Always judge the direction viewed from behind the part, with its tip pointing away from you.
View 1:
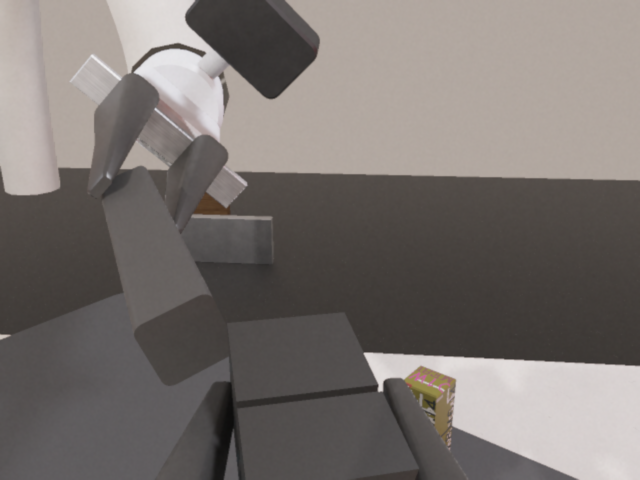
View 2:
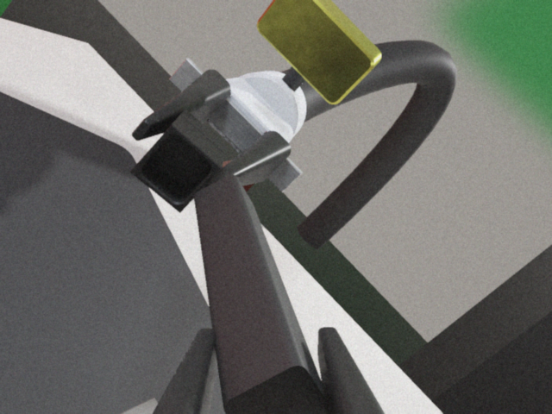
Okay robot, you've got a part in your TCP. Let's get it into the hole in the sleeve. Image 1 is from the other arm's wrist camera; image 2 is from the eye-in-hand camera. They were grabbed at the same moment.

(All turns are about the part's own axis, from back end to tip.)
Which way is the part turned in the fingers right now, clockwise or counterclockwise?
counterclockwise

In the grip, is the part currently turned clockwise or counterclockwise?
counterclockwise

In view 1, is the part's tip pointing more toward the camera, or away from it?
toward
